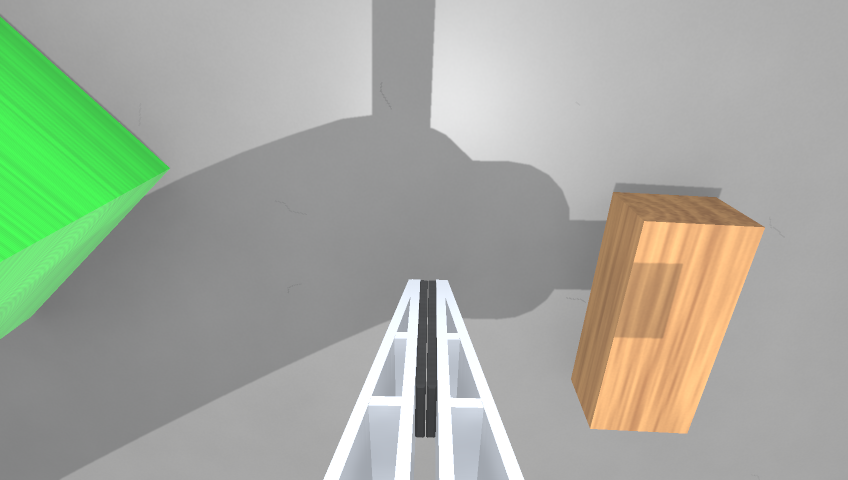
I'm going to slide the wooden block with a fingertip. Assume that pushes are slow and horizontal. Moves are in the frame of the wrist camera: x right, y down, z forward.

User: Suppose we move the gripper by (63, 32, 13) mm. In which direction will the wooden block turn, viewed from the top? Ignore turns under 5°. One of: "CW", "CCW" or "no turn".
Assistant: CCW
